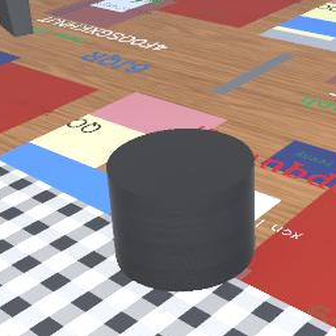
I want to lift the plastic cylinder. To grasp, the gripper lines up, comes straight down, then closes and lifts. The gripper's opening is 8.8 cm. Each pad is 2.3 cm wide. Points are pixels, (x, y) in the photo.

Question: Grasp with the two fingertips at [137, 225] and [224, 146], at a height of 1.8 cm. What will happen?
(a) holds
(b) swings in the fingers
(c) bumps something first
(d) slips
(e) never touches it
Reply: c
